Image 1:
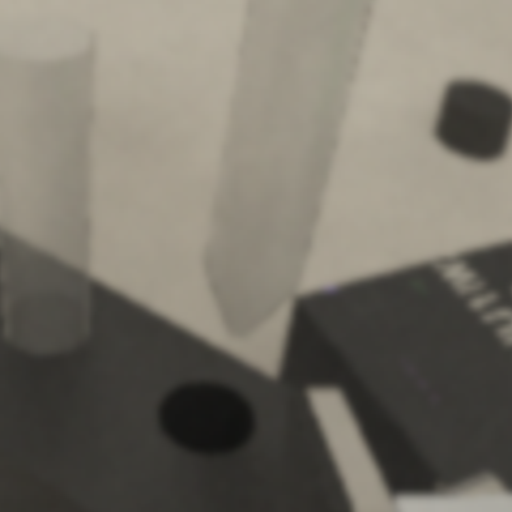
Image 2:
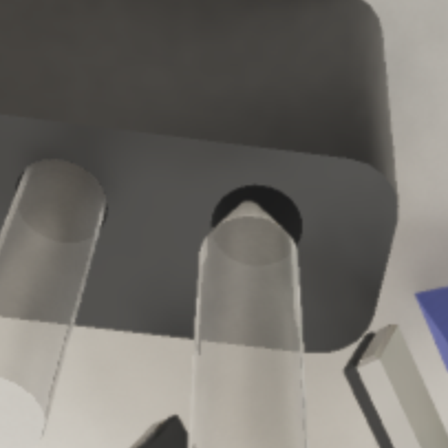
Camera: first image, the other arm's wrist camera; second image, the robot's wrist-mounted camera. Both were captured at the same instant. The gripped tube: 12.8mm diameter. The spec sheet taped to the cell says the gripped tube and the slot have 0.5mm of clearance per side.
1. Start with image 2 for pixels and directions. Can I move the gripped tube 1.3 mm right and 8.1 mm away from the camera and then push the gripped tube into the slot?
No. Swing the gripped tube's rear end 3° left, pivoting on its tip. Then make that move, and slide it straight in.
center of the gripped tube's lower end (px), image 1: (238, 330)
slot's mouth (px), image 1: (207, 416)
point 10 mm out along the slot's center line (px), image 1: (214, 365)
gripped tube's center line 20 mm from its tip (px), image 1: (264, 213)
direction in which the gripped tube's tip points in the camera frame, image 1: [-0.08, 0.64, 0.76]
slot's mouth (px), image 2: (256, 226)
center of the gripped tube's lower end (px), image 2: (248, 212)
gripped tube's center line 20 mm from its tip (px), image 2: (248, 300)
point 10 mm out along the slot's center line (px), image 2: (253, 265)
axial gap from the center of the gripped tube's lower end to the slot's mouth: 9.5 mm
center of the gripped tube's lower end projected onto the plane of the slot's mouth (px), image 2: (251, 176)
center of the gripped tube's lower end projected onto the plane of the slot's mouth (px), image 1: (230, 379)

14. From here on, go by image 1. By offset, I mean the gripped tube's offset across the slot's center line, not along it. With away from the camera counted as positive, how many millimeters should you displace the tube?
-7.8 mm

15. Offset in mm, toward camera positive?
-7.8 mm
